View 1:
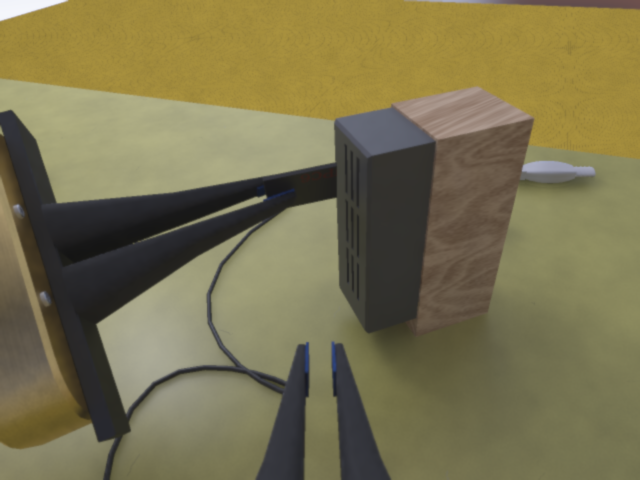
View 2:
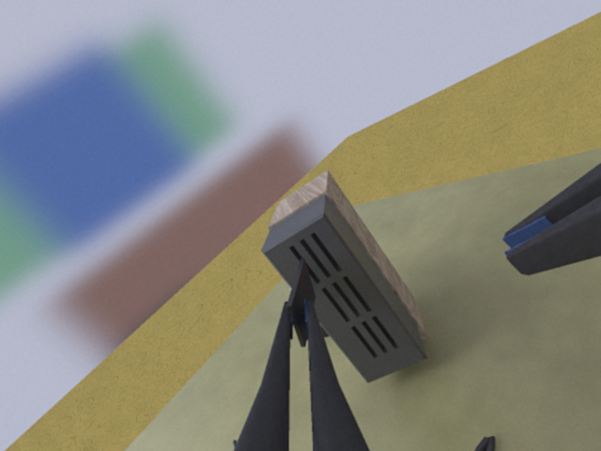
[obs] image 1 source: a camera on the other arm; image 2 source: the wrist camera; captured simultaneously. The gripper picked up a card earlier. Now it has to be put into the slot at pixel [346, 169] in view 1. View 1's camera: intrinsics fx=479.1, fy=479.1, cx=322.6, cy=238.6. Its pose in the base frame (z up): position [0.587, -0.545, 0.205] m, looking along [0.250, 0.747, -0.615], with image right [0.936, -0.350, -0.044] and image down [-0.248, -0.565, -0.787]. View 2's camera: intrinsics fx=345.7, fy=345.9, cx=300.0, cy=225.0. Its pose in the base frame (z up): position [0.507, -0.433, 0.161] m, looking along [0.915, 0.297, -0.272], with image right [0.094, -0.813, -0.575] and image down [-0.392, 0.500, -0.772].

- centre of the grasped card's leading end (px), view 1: (336, 180)
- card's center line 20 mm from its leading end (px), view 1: (292, 189)
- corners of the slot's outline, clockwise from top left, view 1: (344, 143), (347, 145), (347, 194), (345, 192)
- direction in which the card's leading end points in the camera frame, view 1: [0.97, -0.21, 0.10]
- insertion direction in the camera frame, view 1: [0.94, -0.25, 0.25]
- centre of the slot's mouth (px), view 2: (305, 264)
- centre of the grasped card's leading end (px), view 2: (308, 278)
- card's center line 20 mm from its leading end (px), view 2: (301, 307)
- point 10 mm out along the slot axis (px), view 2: (303, 275)
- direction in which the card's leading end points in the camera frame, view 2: [0.18, -0.51, 0.84]
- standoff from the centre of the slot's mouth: 4.3 mm
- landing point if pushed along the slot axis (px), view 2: (309, 273)
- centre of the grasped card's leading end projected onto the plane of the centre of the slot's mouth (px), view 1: (345, 178)
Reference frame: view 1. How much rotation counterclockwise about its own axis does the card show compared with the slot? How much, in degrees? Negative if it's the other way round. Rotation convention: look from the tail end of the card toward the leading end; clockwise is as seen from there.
-22
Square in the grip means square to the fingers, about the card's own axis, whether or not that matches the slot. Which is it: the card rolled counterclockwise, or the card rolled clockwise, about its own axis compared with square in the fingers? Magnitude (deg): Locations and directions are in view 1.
14° counterclockwise
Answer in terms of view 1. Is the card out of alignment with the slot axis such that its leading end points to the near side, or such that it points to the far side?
near side
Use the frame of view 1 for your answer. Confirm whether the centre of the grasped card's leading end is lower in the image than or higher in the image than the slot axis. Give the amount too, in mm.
3.7 mm lower
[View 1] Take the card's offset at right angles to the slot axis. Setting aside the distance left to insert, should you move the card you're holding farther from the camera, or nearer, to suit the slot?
Nearer
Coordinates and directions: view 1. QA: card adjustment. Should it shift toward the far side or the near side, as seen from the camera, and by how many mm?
Near side, 3.7 mm
